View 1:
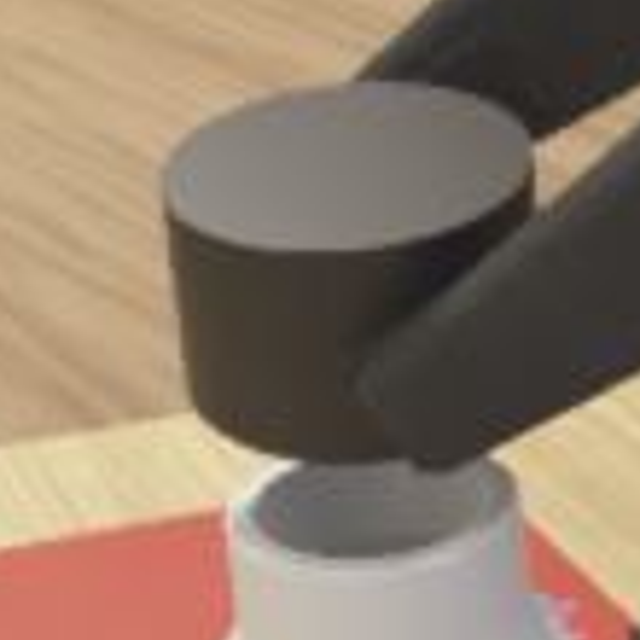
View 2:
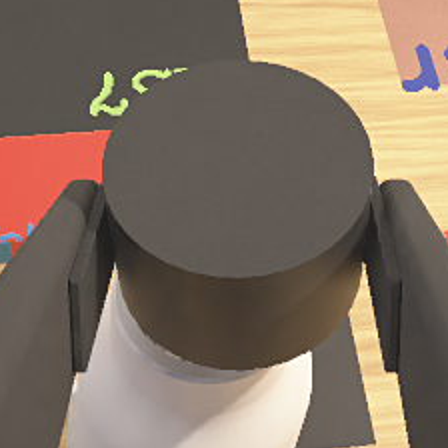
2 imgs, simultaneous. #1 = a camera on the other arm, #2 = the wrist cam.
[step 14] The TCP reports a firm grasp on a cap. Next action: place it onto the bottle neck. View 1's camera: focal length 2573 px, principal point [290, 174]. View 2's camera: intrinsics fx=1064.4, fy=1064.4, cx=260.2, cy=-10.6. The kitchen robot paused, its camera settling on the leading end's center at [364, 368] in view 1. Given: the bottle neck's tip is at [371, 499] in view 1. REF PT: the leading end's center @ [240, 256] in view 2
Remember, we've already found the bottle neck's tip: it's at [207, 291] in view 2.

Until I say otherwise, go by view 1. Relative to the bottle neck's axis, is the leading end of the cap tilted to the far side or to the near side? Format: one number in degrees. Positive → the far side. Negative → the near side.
7
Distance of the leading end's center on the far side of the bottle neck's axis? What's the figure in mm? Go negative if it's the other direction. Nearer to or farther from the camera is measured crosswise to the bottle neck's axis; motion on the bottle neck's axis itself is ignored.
3
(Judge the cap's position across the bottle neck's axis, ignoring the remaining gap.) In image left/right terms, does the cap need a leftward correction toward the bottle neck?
Yes
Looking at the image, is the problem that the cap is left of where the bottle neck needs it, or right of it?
It's right of it.
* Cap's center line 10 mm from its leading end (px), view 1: [354, 262]
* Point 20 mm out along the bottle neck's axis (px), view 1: [347, 276]
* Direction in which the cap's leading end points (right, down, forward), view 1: [0.09, 0.89, 0.44]
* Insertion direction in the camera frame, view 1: [0.11, 0.94, 0.34]
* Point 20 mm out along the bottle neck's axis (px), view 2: [222, 200]
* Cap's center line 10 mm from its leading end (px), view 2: [239, 208]
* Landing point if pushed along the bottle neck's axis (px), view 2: [231, 301]
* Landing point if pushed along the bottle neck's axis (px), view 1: [377, 480]
